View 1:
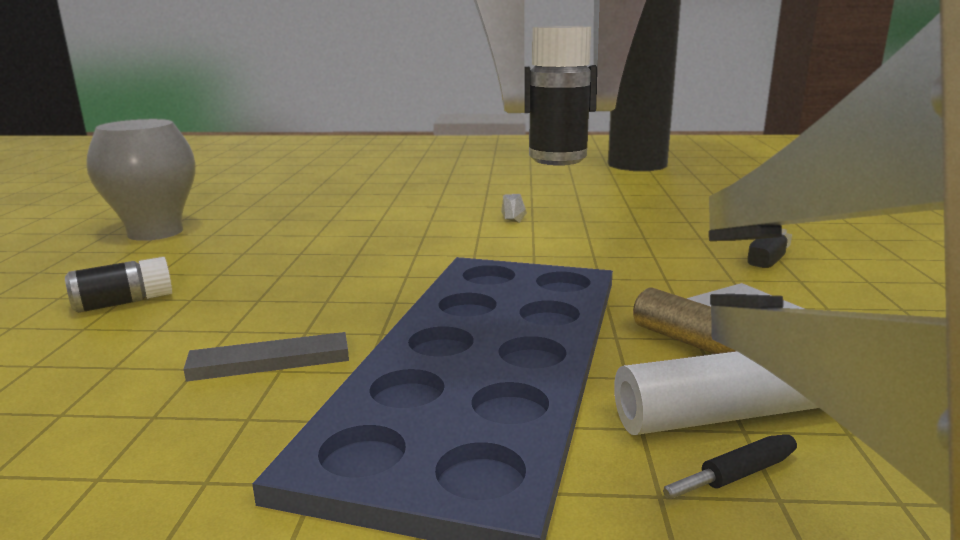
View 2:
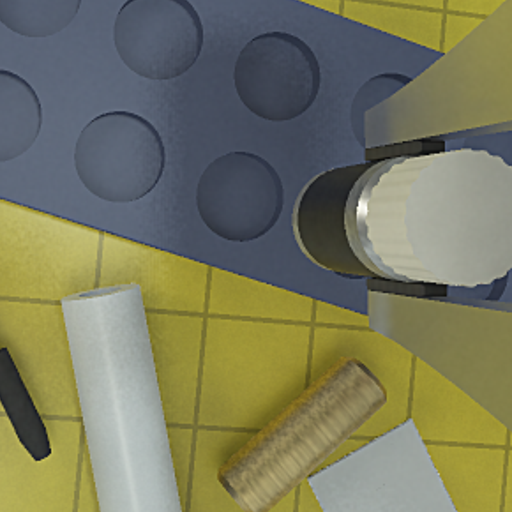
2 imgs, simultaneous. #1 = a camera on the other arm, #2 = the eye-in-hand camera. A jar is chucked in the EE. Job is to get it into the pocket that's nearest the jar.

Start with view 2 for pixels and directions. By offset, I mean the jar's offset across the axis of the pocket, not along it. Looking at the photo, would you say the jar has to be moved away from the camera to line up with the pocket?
Yes
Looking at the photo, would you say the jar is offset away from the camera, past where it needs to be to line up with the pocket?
No
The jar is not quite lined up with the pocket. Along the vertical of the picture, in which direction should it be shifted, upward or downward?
Upward
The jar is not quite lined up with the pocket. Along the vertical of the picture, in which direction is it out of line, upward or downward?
Downward
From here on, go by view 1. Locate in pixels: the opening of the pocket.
x=532, y=351
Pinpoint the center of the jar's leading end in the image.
x=557, y=160
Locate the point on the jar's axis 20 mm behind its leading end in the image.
x=559, y=103
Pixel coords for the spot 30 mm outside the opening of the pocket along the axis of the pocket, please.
x=533, y=282
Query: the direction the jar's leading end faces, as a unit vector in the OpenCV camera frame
[0.01, 0.93, 0.36]
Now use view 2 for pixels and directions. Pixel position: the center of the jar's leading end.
x=338, y=220
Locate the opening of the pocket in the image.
x=240, y=196
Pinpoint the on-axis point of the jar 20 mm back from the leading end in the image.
x=385, y=219
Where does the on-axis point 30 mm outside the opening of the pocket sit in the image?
x=272, y=192
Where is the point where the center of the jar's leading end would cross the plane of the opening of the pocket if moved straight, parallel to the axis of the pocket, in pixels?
x=232, y=221
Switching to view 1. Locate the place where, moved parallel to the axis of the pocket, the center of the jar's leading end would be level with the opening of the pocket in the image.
x=552, y=354
